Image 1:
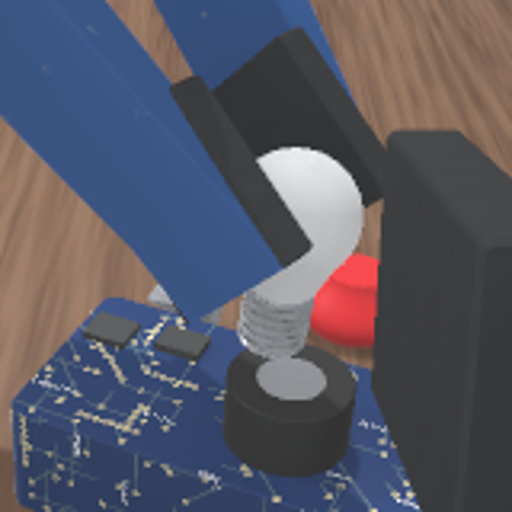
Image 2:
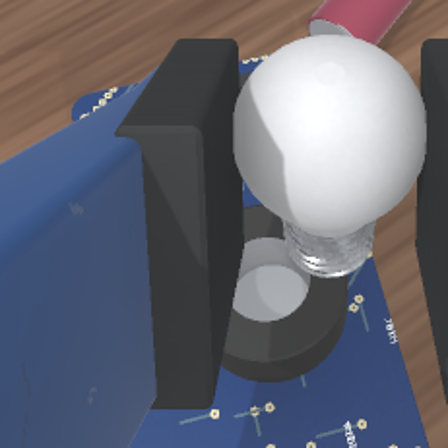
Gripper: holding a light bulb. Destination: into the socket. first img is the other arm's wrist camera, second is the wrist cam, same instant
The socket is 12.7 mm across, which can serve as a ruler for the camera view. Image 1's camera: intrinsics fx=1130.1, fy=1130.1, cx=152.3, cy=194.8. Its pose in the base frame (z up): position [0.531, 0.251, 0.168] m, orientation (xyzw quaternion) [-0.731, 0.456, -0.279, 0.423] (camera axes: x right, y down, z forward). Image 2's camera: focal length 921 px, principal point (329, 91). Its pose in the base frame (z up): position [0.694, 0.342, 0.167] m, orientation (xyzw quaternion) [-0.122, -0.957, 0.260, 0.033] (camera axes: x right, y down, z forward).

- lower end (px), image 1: (270, 337)
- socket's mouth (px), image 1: (291, 378)
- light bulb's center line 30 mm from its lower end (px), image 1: (299, 191)
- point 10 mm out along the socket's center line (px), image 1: (295, 334)
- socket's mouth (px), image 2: (266, 278)
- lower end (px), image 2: (329, 238)
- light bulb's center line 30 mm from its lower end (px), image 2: (330, 108)
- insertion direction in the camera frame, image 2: [0.00, 0.51, 0.86]
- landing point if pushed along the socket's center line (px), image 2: (329, 275)
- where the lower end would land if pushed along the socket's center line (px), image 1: (265, 403)
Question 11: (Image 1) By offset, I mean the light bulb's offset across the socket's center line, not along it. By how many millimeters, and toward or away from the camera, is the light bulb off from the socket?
8 mm toward the camera.
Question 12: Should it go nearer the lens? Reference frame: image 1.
No
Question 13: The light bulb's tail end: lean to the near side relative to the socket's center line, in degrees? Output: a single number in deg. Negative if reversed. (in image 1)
+3
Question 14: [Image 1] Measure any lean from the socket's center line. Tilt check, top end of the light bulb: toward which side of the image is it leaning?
Right
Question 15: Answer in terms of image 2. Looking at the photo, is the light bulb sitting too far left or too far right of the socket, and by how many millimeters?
Too far right, 9 mm
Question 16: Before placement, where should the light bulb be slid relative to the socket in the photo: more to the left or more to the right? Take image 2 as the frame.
It should be slid more to the left.
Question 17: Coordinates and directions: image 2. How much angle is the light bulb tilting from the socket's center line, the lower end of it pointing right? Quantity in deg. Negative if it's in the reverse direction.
-1
